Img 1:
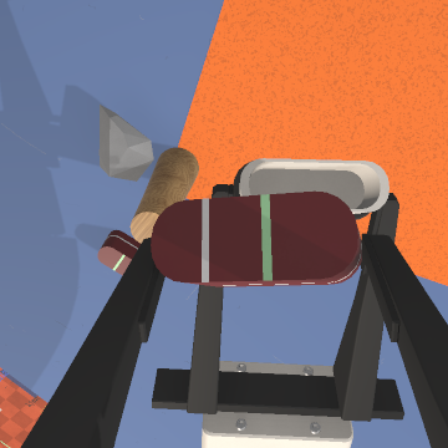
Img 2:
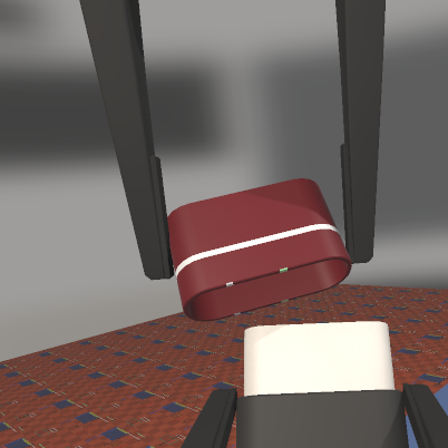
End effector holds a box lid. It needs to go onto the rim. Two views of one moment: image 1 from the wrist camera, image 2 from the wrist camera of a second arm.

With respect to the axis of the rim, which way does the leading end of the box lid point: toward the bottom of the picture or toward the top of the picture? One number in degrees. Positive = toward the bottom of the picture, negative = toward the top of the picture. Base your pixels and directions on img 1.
8
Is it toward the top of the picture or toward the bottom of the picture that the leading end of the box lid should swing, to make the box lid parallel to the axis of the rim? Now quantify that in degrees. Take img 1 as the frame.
8° up
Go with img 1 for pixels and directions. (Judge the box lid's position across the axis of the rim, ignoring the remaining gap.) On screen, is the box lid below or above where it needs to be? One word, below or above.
below
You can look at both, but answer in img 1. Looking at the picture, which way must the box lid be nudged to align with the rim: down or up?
Up
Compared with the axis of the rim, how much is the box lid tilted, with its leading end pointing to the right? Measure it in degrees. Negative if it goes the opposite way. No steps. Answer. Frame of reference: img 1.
15
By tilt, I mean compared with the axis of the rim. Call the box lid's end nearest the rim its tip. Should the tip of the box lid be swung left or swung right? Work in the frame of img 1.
It should be swung left.
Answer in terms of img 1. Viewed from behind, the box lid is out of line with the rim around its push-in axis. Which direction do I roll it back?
Clockwise
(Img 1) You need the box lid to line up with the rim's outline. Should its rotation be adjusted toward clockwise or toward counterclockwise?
It should be adjusted toward clockwise.
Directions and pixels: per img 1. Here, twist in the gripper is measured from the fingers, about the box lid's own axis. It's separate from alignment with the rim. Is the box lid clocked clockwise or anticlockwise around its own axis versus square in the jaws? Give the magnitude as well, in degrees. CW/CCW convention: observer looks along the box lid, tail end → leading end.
0°
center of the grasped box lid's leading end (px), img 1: (273, 250)
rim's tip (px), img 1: (314, 185)
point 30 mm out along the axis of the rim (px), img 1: (331, 176)
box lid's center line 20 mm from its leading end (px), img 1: (259, 242)
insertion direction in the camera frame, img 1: [0.00, 0.18, 0.98]
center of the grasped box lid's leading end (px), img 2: (270, 290)
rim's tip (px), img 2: (316, 329)
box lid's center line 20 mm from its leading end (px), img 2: (254, 238)
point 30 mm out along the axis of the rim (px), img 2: (312, 249)
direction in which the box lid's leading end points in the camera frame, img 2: [0.30, 0.84, -0.46]
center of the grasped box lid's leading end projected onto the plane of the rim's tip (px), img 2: (270, 314)
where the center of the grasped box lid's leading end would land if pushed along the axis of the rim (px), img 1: (271, 248)
